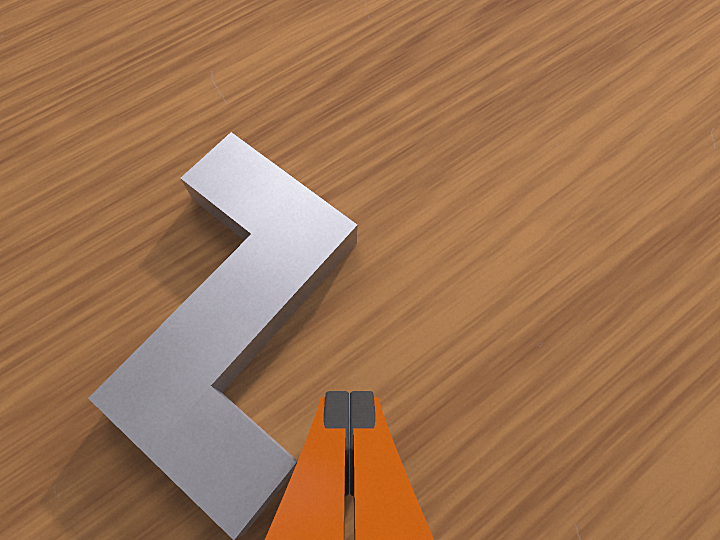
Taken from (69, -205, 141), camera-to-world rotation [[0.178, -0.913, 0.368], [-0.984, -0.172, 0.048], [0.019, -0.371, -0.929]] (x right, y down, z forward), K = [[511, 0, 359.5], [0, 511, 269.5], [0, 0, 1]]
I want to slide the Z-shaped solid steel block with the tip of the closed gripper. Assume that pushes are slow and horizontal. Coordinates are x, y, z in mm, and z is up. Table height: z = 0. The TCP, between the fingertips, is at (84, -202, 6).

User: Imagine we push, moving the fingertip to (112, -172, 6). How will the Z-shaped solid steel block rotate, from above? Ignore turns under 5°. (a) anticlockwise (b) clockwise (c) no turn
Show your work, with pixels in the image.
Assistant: The push goes from (349, 411) to (262, 290).
In the image, it goes mostly up.
The center of mass is at (237, 312).
The push's line passes right of the center of mass.
Pushing up, right of the center of mass, turns it counterclockwise.
Answer: a

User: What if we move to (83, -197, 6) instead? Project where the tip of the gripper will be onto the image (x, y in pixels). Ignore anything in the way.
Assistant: (328, 411)

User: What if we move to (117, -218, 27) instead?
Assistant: (442, 275)
